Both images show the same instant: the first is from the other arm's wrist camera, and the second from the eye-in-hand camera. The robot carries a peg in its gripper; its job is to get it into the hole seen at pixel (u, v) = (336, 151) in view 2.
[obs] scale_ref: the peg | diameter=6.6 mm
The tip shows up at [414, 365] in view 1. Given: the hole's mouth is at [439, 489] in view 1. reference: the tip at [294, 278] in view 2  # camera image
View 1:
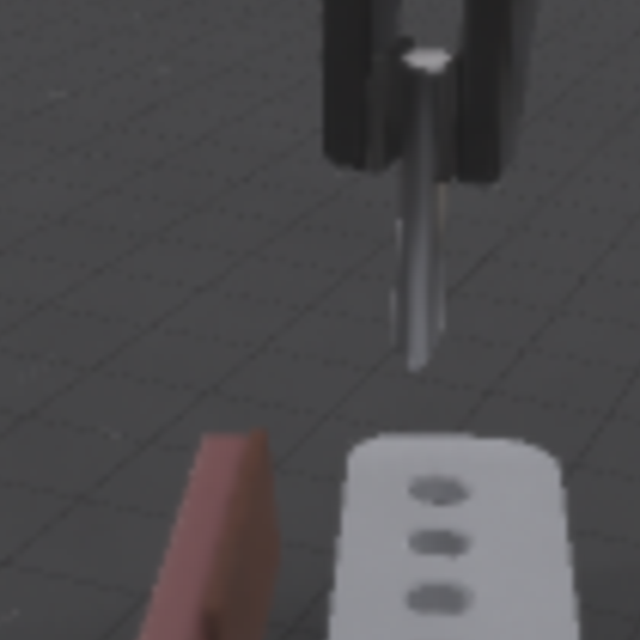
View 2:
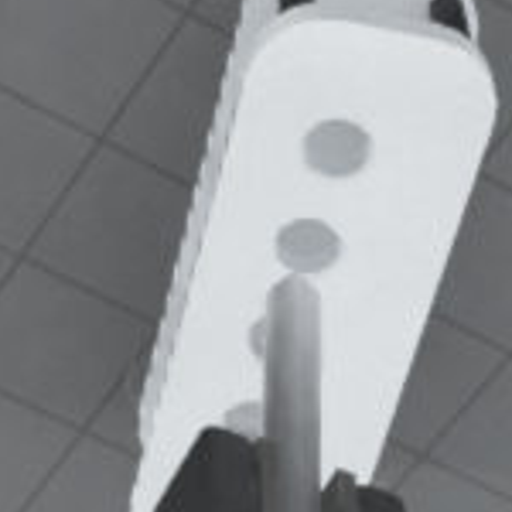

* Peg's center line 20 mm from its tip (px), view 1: [421, 236]
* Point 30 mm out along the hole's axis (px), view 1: [451, 300]
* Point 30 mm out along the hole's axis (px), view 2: [346, 292]
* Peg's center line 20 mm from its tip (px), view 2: [291, 401]
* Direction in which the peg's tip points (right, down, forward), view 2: [0.03, -0.56, 0.83]
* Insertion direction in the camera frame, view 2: [0.00, -0.47, 0.88]
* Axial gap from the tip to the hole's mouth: 22 mm
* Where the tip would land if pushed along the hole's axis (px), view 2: [291, 177]
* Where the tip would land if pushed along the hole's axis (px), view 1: [406, 503]
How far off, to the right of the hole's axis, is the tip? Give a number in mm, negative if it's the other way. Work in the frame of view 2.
-6
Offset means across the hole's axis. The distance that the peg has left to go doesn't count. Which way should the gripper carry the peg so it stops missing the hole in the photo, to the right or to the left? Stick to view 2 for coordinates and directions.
It should carry it to the right.
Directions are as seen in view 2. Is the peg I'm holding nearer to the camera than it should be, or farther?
It's farther than it should be.
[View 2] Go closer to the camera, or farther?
Closer.
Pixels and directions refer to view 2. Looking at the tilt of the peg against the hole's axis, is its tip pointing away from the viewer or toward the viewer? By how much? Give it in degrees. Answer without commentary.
Toward, 5°
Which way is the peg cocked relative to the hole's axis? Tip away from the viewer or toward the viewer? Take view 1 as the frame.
Away
